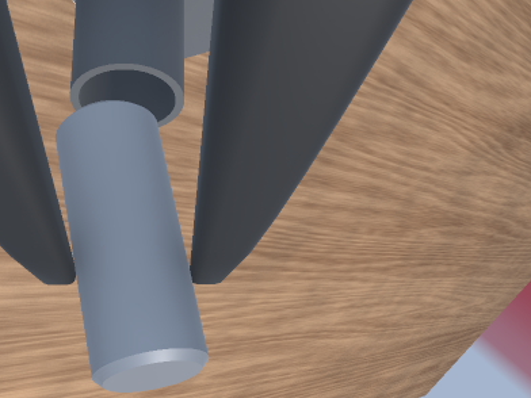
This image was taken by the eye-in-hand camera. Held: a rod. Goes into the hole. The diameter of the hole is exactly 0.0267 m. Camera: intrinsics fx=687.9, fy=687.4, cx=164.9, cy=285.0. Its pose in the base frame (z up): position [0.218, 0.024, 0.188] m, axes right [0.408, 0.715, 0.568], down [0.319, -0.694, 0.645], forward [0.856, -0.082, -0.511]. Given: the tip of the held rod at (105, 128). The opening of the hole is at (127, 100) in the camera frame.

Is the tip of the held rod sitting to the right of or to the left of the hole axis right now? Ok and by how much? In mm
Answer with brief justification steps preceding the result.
Leading end at (105, 128), hole at (127, 100)
Gap along the axis ≈ 14.1 mm
Pushed straight in, it lands at (107, 82)
Its miss has a component of 20.1 px to the left
Scale that way ≈ 3.72 px/mm
Offset = 20.1 / 3.72 = 5.4 mm
=> left, 5.4 mm

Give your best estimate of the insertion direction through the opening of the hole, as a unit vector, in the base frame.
[0.00, 0.63, -0.78]

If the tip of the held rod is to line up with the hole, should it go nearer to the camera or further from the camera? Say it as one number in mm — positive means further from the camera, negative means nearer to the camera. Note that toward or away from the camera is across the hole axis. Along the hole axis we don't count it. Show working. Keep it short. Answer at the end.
Leading end at (105, 128), hole at (127, 100)
Gap along the axis ≈ 14.1 mm
Pushed straight in, it lands at (107, 82)
Its miss has a component of 17.0 px nearer to the camera
Scale that way ≈ 2.26 px/mm
Offset = 17.0 / 2.26 = 7.5 mm
=> 7.5

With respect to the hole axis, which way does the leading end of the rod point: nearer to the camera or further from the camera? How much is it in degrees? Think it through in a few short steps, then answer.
If it were straight, the rod would be seen about 57° from end-on
It's seen about 55° from end-on
Its rear end leans 57 - 55 = 2° nearer to the camera, so its leading end points further from the camera
=> further, 2 deg

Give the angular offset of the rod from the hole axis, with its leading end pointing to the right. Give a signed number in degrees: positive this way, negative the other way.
-11

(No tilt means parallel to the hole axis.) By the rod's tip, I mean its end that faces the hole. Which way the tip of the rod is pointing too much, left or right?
It points too much to the left.

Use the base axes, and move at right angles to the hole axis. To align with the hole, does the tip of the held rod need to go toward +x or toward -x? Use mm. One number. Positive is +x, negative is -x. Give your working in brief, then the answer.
Move to the right ≈ 5.4 mm, along [0.49, 0.68, 0.55]
Move further from the camera ≈ 7.5 mm, along [0.87, -0.38, -0.30]
x: 5.4 × 0.49 + 7.5 × 0.87 = 9.2 mm
=> 9.2
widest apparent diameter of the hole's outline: 97 px
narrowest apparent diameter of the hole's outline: 58 px
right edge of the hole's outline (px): (175, 103)
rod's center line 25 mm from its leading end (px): (121, 212)
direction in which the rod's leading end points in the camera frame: [-0.19, -0.91, 0.37]
